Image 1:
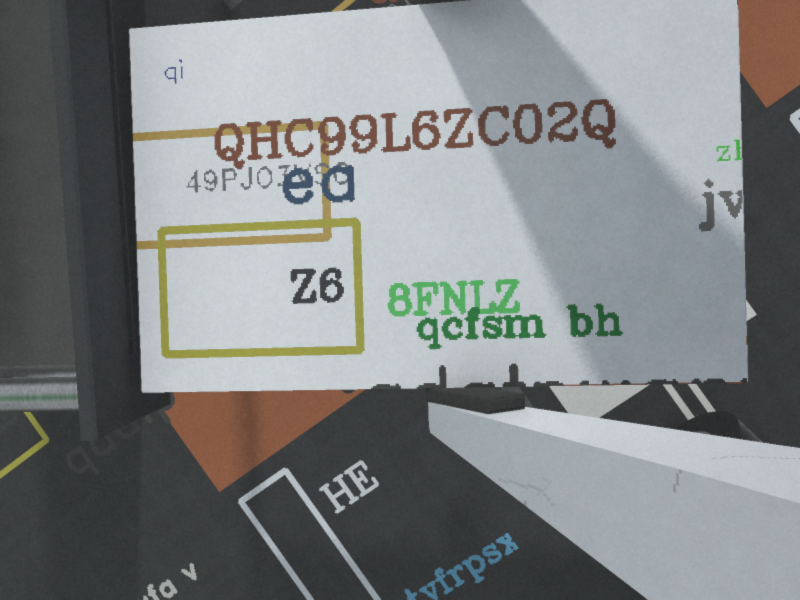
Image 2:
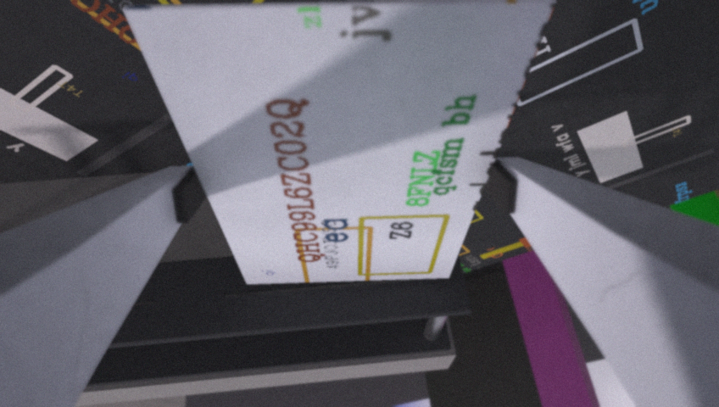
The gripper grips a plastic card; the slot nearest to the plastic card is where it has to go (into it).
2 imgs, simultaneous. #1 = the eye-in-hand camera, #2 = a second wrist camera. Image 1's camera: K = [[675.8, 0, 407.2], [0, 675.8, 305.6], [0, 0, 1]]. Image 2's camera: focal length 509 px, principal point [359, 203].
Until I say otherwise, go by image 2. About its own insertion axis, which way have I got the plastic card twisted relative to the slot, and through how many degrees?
Clockwise, through 4 degrees.

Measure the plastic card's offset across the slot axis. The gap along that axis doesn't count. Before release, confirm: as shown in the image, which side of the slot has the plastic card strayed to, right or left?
Right

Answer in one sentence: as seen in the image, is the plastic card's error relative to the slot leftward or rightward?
Its error is rightward.

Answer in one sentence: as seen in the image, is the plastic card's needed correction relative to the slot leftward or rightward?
Its needed correction is leftward.
